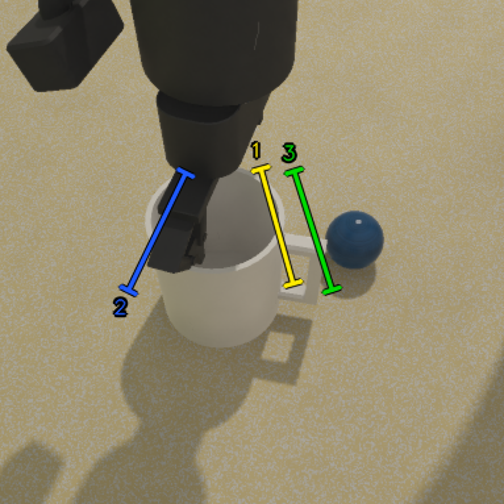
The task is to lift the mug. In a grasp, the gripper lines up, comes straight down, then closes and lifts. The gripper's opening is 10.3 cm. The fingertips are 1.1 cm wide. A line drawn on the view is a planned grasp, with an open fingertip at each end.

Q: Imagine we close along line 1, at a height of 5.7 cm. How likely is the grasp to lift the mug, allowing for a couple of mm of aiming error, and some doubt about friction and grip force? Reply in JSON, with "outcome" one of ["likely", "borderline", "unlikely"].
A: {"outcome": "likely"}
